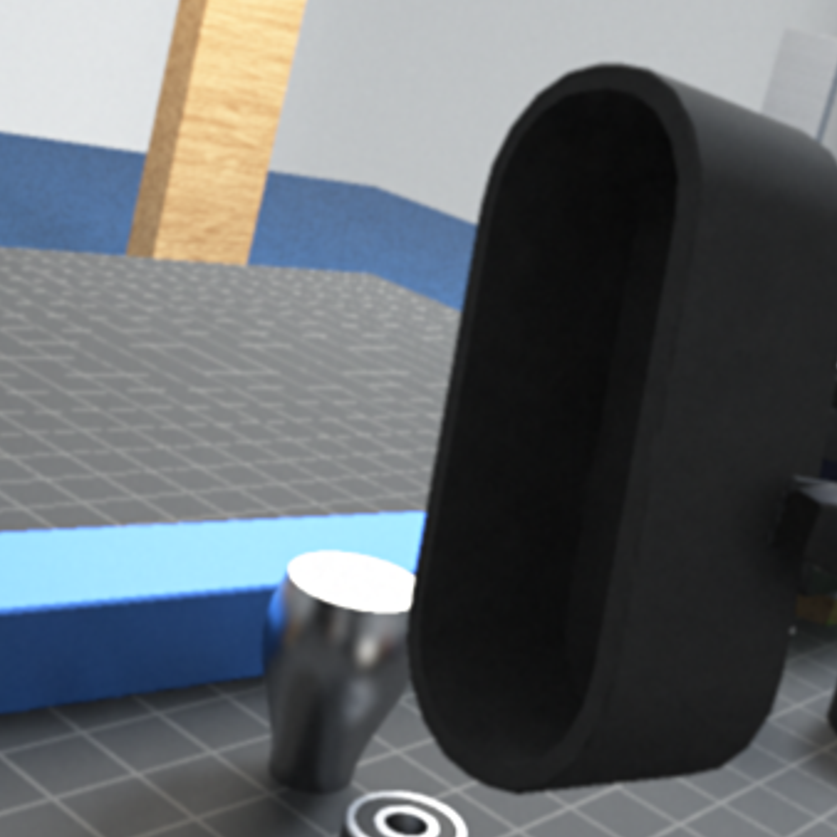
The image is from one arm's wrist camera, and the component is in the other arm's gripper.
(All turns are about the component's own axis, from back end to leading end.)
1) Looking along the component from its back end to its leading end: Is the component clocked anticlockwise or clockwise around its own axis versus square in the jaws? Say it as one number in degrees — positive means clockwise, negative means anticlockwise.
14
